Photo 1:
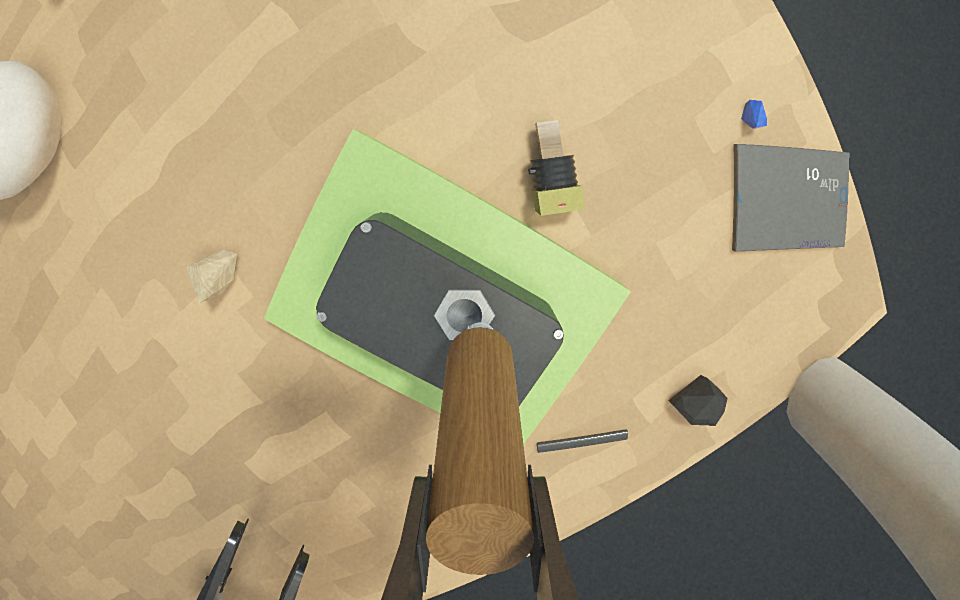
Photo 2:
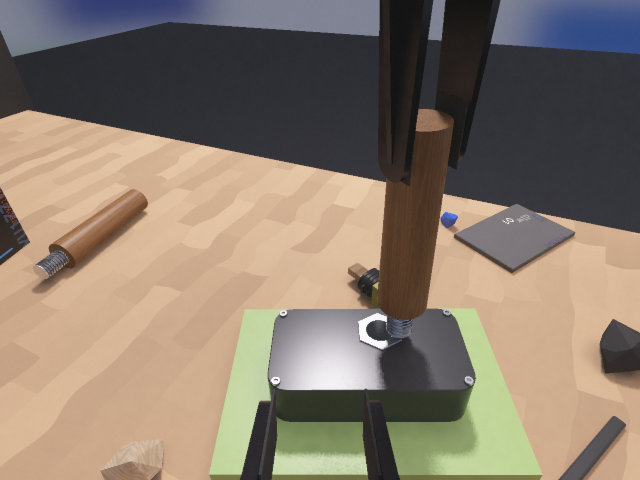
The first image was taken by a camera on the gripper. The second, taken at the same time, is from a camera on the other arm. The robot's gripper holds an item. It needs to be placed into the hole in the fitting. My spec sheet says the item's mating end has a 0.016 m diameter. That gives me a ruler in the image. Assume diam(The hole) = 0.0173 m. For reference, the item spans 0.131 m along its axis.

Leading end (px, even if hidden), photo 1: (480, 337)
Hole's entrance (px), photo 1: (464, 315)
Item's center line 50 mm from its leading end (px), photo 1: (480, 385)
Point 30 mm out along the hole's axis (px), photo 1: (464, 339)
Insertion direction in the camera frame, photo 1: [-0.03, -0.30, 0.95]
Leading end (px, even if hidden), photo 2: (398, 329)
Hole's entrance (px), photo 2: (379, 330)
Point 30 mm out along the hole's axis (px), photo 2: (383, 295)
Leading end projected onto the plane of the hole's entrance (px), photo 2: (397, 335)
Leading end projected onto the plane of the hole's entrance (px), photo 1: (479, 332)
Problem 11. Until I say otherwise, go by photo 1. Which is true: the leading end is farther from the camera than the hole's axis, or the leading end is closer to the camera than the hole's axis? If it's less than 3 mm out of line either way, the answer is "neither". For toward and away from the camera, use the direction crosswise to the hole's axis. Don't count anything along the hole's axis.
Farther
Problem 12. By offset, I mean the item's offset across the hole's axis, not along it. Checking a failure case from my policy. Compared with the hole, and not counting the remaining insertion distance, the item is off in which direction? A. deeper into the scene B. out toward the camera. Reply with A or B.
A
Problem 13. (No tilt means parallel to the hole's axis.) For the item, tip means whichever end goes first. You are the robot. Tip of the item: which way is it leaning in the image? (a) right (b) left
a
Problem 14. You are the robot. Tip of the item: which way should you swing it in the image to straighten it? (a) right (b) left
b
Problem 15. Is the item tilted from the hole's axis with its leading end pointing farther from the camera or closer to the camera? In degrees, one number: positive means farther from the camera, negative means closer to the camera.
0
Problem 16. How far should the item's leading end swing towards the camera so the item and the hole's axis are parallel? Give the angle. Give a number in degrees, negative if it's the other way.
0
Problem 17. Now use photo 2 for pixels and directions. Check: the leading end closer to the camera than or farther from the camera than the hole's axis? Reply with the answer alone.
Closer
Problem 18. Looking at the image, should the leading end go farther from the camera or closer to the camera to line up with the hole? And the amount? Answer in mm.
Farther, 1.5 mm
